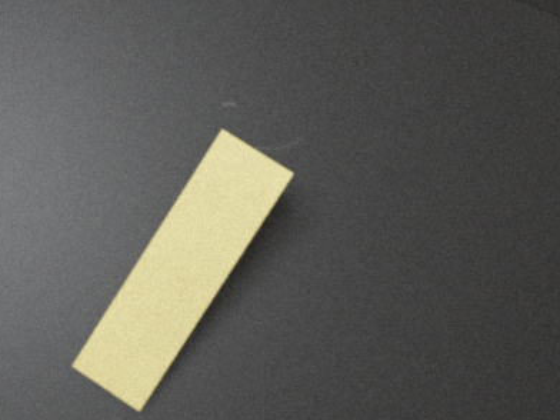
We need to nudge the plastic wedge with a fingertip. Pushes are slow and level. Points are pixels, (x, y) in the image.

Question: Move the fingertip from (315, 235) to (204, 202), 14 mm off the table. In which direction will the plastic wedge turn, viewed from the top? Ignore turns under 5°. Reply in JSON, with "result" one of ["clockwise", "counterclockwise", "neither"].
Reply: {"result": "counterclockwise"}
